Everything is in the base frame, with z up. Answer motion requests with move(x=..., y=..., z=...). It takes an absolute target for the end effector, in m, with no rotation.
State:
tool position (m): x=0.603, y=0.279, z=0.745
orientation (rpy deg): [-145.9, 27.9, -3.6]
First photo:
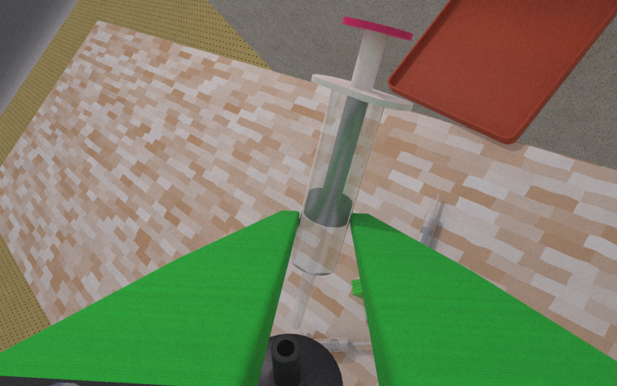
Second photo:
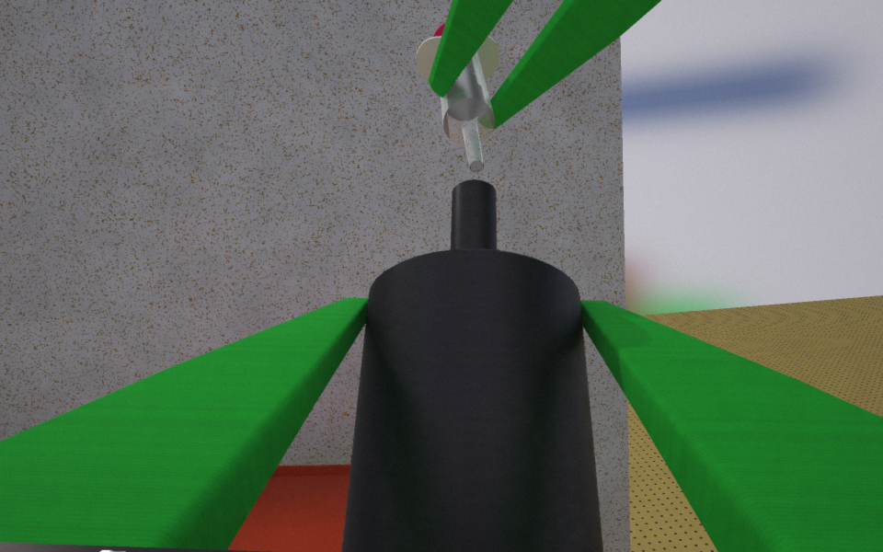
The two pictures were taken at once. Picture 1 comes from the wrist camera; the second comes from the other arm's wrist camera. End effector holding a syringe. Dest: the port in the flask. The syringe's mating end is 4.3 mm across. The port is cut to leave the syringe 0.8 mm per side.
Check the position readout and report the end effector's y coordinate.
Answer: 0.279
